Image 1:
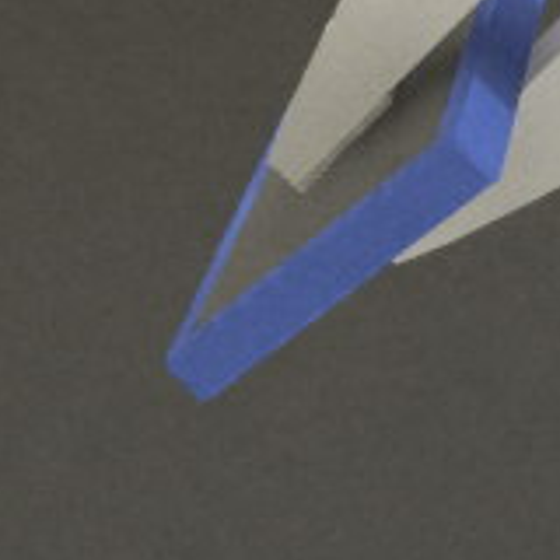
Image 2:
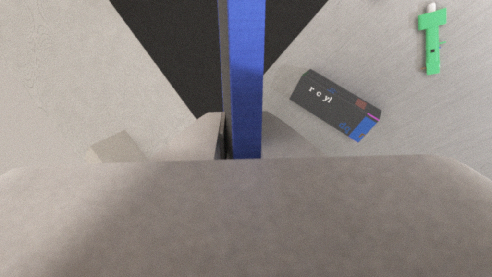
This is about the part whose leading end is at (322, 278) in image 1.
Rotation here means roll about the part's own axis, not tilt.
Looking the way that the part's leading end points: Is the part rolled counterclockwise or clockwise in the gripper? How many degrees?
6° counterclockwise

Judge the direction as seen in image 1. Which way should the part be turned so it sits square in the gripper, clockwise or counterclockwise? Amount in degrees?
6° counterclockwise

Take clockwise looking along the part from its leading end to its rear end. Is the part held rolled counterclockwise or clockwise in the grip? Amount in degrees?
6° clockwise

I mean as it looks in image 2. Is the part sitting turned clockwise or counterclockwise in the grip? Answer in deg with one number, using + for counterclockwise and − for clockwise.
6

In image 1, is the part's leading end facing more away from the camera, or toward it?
toward
